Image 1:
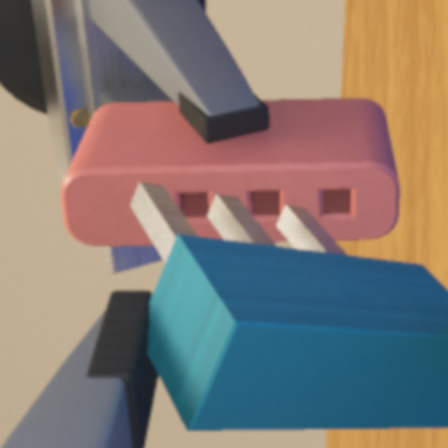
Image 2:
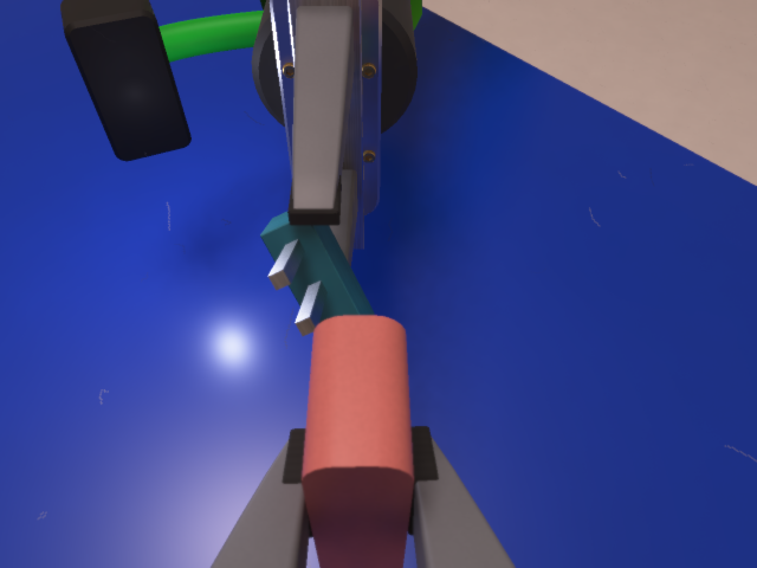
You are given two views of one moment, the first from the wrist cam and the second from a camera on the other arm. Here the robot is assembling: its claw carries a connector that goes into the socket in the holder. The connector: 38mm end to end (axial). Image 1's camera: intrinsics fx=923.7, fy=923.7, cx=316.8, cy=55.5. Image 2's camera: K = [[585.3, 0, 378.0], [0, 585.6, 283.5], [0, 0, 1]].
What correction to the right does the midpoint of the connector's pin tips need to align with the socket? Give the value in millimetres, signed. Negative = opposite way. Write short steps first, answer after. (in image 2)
Leading end at (306, 326), socket at (361, 418)
Gap along the axis ≈ 19.6 mm
Pushed straight in, it lands at (298, 406)
Its miss has a component of 63.1 px to the left
Scale that way ≈ 5.03 px/mm
Offset = 63.1 / 5.03 = 12.5 mm
Final answer: 12.5

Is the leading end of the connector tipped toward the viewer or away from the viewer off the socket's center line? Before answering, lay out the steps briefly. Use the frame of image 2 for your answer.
Leading end at (306, 326)
30 mm back along its center line: (321, 277)
If it were straight, that would be at (314, 232)
The difference has a component of 36.0 px away from the viewer
At about 2.71 px/mm, that's 36.0 / 2.71 = 13.3 mm
Its back end leans asin(13.3 / 30) = 26° that way, so its leading end points toward the viewer
Final answer: Toward

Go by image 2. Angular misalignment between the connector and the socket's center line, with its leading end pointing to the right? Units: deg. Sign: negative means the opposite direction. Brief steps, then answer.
Leading end at (306, 326)
30 mm back along its center line: (321, 277)
If it were straight, that would be at (314, 232)
The difference has a component of 8.3 px to the right
At about 3.88 px/mm, that's 8.3 / 3.88 = 2.1 mm
Its back end leans asin(2.1 / 30) = 4° that way, so its leading end points to the left
Final answer: -4

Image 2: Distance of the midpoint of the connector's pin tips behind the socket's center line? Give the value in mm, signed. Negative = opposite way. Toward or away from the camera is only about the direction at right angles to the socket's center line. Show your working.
Image 2: leading end at (306, 326), socket at (361, 418)
Image 1: leading end at (222, 206), socket at (265, 205)
Let g be the gap along the axis, d the offset away from image 2's camera, and s the offset to the right in image 2
s ≈ -12.5 mm
In image 2 it looks 19.5 mm out along the axis: 0.88 g - 0.48 d - 0.03 s = 19.5
In image 1 it looks -6.1 mm across the axis (right is positive): 0.99 d + 0.16 s = -6.1
Solving: g = 19.5 mm, d = -4.1 mm
Final answer: -4.1

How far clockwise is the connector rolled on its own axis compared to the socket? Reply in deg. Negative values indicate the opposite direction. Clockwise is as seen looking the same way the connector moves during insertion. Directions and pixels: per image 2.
26

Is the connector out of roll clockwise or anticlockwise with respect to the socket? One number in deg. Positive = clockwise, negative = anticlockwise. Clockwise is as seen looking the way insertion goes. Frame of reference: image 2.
26

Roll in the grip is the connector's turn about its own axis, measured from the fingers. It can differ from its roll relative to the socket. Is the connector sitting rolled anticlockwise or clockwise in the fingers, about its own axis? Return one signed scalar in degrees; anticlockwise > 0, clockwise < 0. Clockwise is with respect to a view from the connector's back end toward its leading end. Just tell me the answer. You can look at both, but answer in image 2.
-26
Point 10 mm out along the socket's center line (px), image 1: (263, 239)
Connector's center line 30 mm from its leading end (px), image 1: (321, 335)
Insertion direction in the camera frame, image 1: [-0.02, -0.38, 0.92]
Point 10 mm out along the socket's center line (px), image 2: (361, 376)
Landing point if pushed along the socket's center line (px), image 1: (231, 142)

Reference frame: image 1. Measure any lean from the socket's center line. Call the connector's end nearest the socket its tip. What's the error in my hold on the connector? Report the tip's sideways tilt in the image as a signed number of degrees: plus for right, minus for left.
-27°

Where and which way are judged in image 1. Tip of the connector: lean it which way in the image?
Right
